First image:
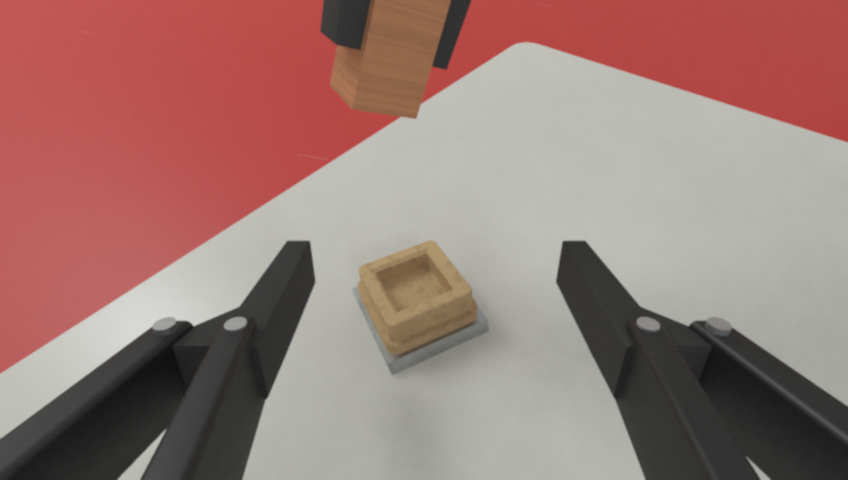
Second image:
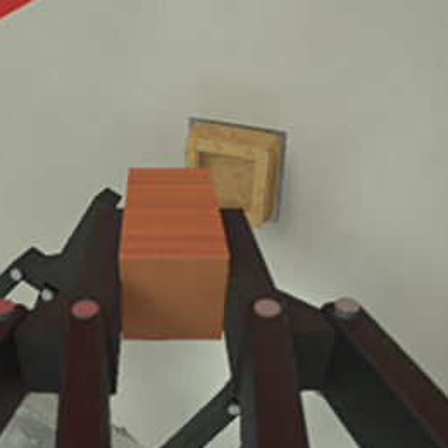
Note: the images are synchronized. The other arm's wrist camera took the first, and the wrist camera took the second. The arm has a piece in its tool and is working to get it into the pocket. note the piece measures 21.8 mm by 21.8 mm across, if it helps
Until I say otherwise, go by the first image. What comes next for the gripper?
Swing the piece's back end 22 degrees left and 8 degrees toward the camera, pivoting on its tip. Shift the piece 5.6 mm right and 20.1 mm toward the camera. Then push it straight in.
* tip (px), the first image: [372, 102]
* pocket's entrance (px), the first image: [413, 278]
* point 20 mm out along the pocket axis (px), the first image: [408, 238]
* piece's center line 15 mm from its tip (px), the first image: [383, 54]
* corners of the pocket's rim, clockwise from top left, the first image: [374, 270], [426, 250], [453, 286], [397, 309]
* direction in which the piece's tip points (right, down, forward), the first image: [-0.29, 0.83, 0.49]
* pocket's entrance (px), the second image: [223, 184]
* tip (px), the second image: [168, 203]
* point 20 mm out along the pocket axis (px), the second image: [207, 205]
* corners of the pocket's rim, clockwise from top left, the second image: [197, 152], [254, 162], [248, 214], [195, 204]
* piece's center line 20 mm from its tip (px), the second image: [170, 239]
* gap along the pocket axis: 62.0 mm
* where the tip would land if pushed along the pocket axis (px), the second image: [229, 134]
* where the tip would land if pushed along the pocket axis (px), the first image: [394, 245]
